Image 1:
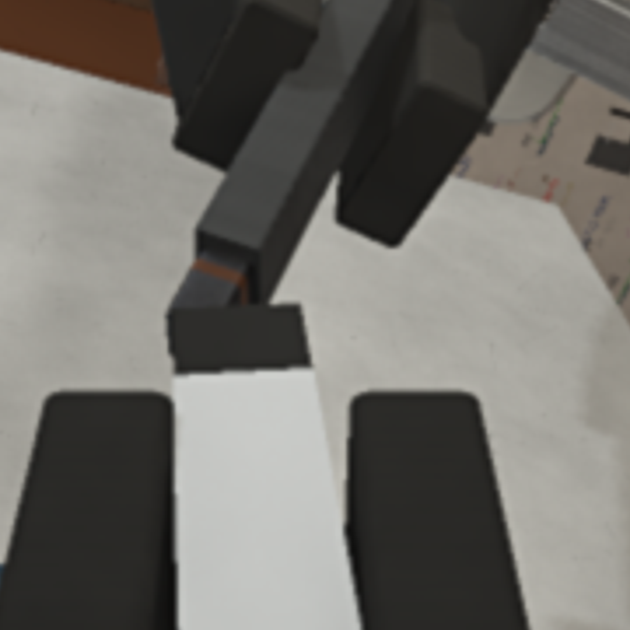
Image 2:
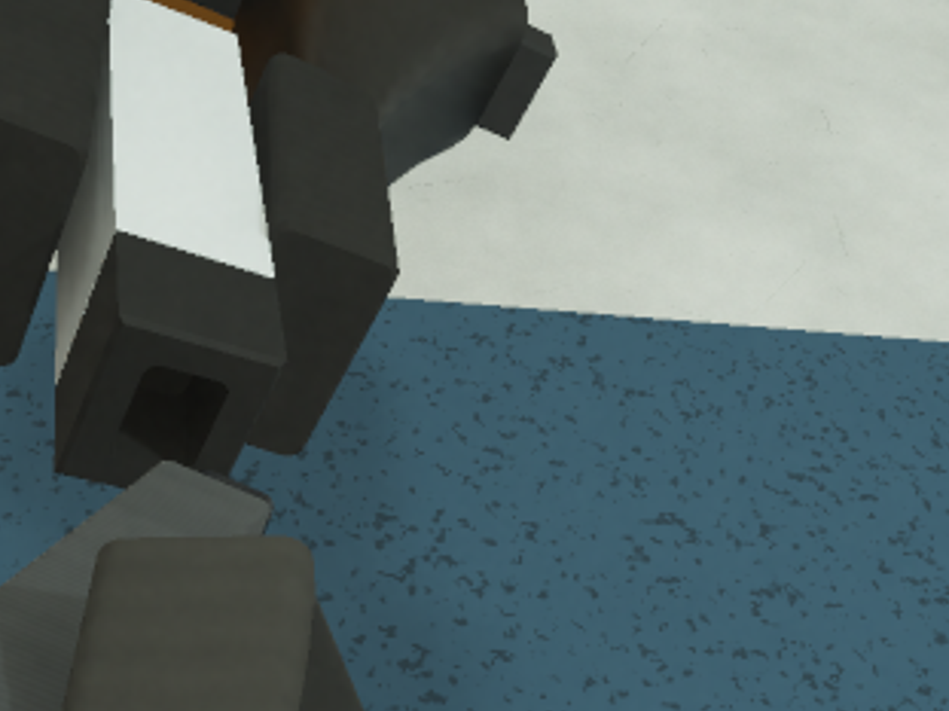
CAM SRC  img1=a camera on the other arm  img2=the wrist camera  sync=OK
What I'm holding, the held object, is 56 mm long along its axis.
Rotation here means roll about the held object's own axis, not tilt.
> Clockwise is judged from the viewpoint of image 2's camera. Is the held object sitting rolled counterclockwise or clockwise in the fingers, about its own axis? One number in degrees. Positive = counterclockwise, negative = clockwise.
-23
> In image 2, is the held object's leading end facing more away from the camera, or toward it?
away
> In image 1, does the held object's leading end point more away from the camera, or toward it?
toward
